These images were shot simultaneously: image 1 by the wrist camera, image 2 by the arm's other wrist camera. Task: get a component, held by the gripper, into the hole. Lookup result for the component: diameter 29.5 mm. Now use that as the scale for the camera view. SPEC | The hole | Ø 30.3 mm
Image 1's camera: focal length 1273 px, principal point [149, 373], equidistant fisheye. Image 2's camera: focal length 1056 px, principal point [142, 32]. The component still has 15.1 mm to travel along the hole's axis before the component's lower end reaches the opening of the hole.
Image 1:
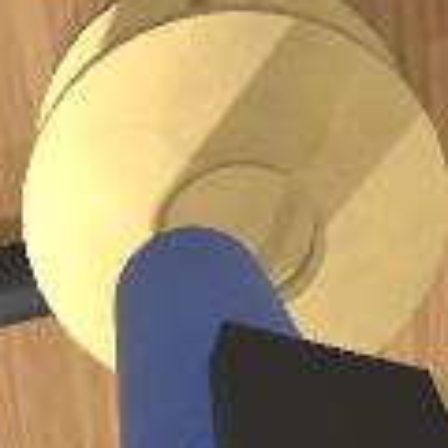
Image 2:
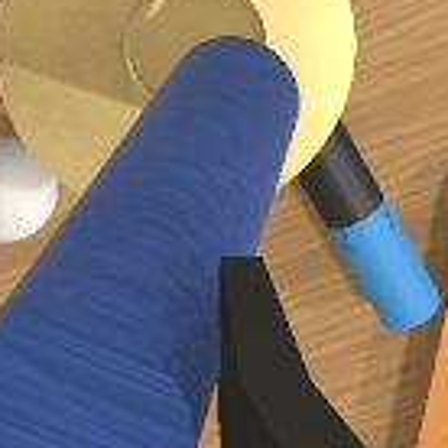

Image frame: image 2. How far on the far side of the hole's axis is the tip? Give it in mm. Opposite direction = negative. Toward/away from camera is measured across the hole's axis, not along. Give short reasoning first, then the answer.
Image 2: tip at [232, 100], hole at [192, 47]
Image 1: tip at [192, 303], hole at [240, 241]
Let g be the gap along the axis, d the offset away from image 2's camera, and s the offset to the right in image 2
s ≈ 6.2 mm
In image 2 it looks 13.0 mm out along the axis: 0.27 g + 0.96 d - 0.05 s = 13.0
In image 1 it looks 10.2 mm out along the axis: 0.43 g - 0.18 d + 0.89 s = 10.2
Solving: g = 14.9 mm, d = 9.7 mm
=> 9.7
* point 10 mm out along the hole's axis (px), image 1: [244, 263]
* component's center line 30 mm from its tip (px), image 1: [205, 347]
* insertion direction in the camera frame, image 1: [0.00, -0.51, 0.86]
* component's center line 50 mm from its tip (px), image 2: [186, 193]
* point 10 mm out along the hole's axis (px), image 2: [195, 58]
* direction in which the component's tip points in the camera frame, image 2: [0.24, -0.27, 0.93]
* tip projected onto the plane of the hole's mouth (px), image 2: [227, 80]
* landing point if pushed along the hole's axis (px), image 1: [190, 268]
